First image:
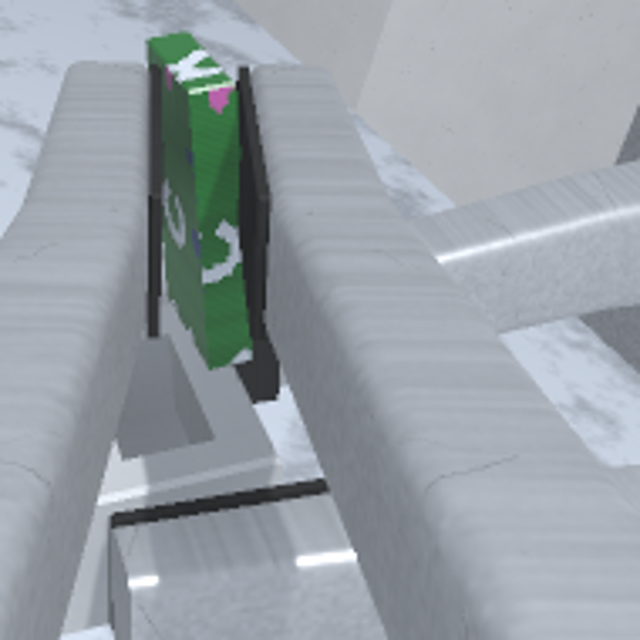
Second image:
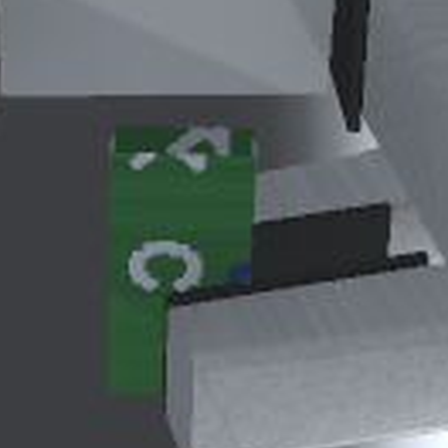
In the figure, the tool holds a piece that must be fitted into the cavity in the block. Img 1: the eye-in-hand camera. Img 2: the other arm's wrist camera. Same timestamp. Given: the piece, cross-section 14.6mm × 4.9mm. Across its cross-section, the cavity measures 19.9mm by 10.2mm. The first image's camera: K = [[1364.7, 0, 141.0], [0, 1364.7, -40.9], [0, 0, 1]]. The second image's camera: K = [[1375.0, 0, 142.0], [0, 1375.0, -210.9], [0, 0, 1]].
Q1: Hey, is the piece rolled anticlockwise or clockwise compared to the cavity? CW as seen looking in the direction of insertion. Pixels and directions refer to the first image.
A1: Anticlockwise
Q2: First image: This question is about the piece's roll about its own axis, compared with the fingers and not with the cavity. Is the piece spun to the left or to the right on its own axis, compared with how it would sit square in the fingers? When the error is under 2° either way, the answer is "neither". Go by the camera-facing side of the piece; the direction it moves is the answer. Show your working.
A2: Across its leading end, its midline runs from (187, 334) to (229, 323)
Square in the fingers, that would run from (186, 330) to (230, 327)
So it's rolled about 17° to the right
Final answer: Right
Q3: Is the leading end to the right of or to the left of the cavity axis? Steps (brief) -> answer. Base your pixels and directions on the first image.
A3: Leading end at (208, 328), cavity at (147, 393)
Gap along the axis ≈ 7.7 mm
Pushed straight in, it lands at (212, 387)
Its miss has a component of 65.8 px to the right
Scale that way ≈ 8.92 px/mm
Offset = 65.8 / 8.92 = 7.4 mm
Final answer: Right
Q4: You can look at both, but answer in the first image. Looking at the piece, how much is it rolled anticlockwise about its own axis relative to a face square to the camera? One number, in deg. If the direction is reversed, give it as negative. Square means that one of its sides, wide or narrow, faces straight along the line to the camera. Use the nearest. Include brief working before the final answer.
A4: Across its leading end, its midline runs from (187, 334) to (229, 323)
Square to the camera, that would run from (186, 330) to (230, 327)
So it's rolled about 17° anticlockwise
Final answer: 17
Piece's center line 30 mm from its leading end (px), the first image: (190, 81)
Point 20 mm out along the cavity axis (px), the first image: (132, 237)
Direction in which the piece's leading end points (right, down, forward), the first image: [0.08, 0.94, 0.34]
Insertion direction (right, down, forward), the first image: [0.08, 0.94, 0.34]
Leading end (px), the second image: (183, 140)
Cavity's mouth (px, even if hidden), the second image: (167, 34)
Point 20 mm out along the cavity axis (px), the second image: (164, 189)
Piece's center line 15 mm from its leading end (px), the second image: (179, 256)
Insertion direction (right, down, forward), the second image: [0.01, -0.91, -0.41]
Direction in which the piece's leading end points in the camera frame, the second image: [0.01, -0.91, -0.41]
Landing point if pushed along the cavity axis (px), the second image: (185, 76)
